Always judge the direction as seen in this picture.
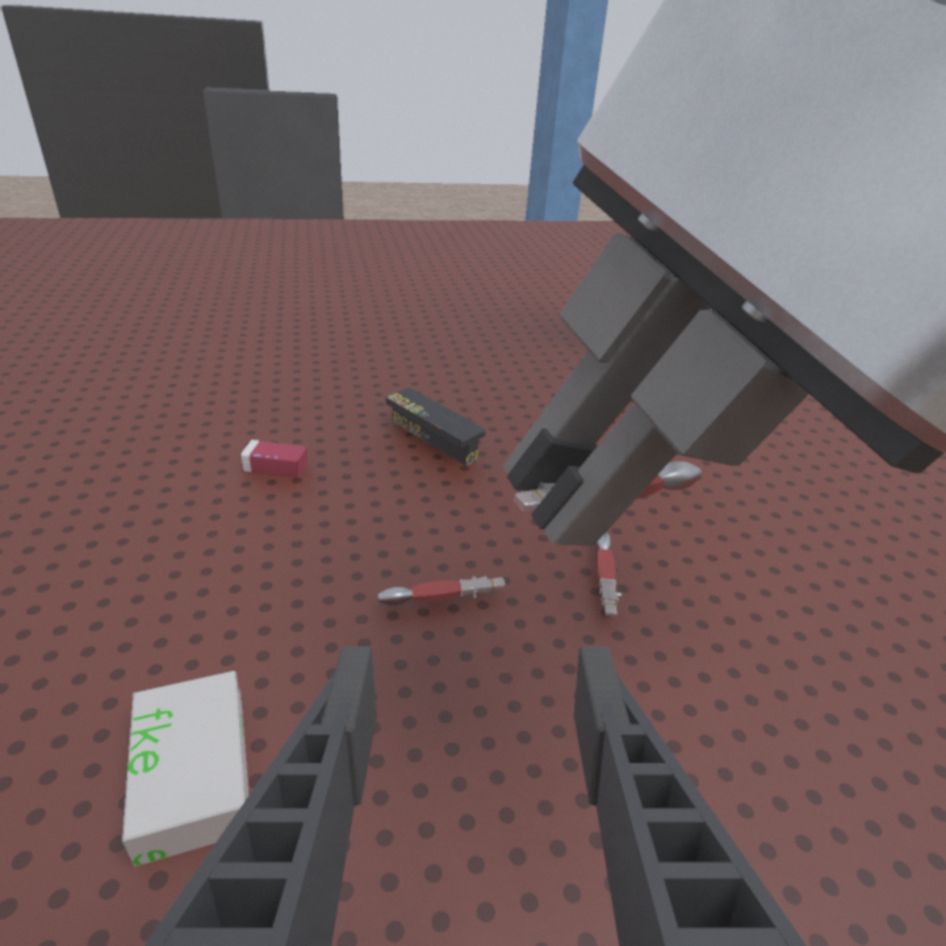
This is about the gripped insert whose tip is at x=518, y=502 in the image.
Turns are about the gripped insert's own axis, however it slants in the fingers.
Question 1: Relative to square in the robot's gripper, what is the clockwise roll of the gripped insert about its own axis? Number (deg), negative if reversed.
-12.5
